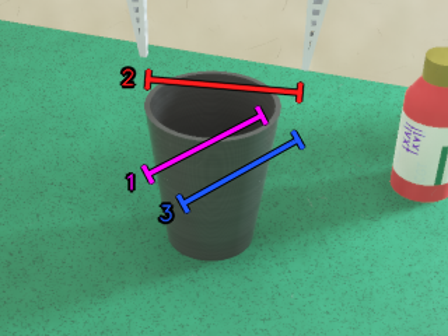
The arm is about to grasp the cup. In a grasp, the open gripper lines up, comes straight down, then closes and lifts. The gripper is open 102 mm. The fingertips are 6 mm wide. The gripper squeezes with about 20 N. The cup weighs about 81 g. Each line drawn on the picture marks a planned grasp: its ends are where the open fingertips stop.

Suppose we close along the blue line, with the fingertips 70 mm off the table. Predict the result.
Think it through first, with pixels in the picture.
Open fingertips: (183, 203) and (297, 139)
Way in: clear.
The fingers overlap it by 33 mm from their tips.
They meet a corner or a slope.
That's too steep for friction to hold.
Answer: It slips out as the fingers close.
